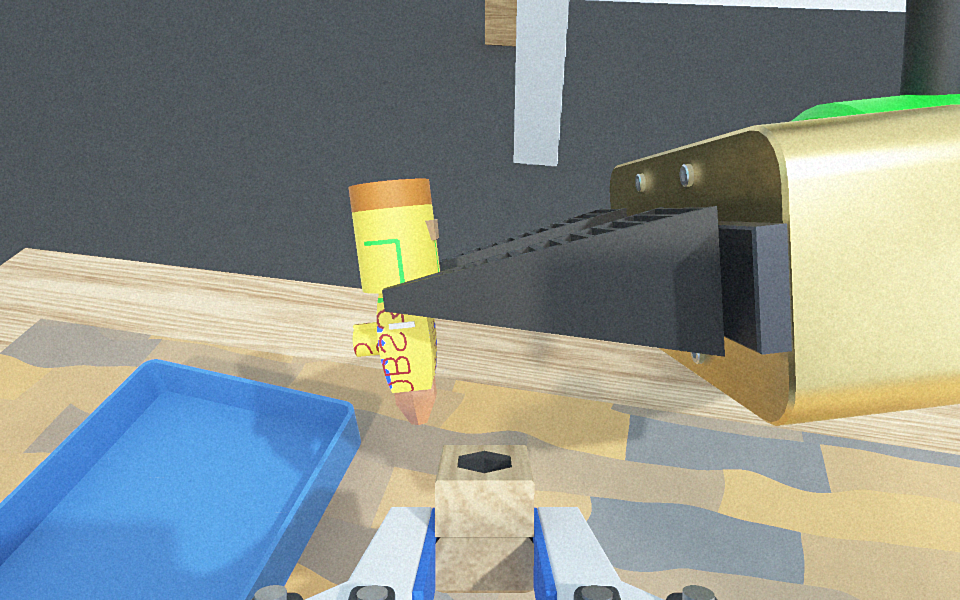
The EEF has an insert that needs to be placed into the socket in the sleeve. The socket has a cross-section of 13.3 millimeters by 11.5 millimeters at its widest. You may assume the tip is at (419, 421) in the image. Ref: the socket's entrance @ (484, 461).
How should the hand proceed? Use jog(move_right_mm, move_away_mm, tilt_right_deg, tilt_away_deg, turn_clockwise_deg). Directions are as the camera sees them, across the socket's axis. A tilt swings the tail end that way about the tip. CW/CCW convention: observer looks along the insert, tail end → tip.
jog(15.2, -27.8, 6, 3, 0)
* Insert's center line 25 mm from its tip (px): (407, 328)
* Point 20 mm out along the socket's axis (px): (484, 369)
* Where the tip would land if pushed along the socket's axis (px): (419, 423)
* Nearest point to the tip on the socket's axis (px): (484, 459)
